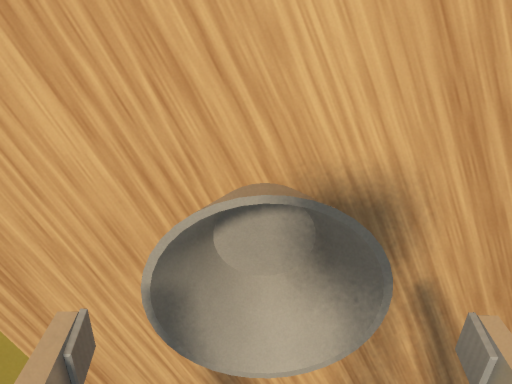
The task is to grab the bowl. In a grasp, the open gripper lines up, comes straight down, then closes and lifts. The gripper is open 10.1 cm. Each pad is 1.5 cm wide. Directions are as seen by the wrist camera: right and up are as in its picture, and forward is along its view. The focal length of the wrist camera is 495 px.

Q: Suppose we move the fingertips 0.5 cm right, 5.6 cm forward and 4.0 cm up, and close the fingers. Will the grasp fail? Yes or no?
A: Yes

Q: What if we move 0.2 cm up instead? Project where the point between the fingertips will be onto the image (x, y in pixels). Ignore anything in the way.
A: [278, 322]

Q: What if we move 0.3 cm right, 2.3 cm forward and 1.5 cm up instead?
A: [283, 263]

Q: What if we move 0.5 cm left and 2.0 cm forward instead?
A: [259, 311]

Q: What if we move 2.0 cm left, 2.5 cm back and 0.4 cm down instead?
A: [193, 377]
